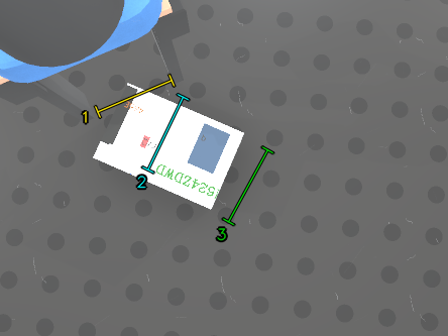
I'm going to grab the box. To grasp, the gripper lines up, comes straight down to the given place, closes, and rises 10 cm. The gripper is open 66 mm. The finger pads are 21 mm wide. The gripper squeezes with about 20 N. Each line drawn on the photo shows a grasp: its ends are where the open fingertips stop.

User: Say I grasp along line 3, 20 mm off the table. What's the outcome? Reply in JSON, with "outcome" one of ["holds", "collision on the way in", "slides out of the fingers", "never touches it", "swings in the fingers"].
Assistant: {"outcome": "never touches it"}
